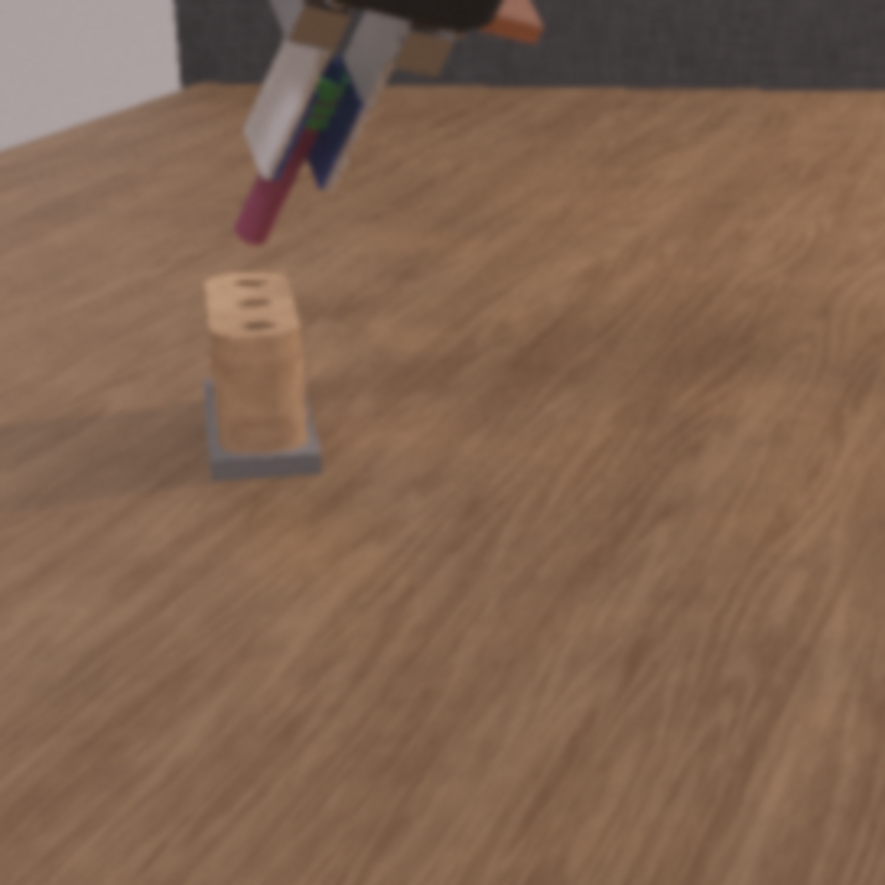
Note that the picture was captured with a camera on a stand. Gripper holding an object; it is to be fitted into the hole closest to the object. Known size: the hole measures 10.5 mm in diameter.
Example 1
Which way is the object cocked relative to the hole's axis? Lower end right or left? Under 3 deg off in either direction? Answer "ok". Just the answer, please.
left

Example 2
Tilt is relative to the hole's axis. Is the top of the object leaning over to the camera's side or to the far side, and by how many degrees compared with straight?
To the camera's side, 25.7 degrees.

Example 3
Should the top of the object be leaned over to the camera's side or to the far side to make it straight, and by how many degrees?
To the far side, 25.7 degrees.

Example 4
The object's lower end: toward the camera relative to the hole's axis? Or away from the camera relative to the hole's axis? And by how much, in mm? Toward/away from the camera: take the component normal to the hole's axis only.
Hard to tell from this view: probably between 5.0 mm toward and 13.0 mm away. A closer look or another angle would help.
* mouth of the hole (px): (253, 303)
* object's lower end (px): (248, 237)
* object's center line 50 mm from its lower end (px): (317, 91)
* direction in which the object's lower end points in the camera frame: [-0.46, 0.66, 0.59]
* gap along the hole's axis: 18.3 mm
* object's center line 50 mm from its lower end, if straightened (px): (234, 51)
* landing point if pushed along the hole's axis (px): (253, 303)
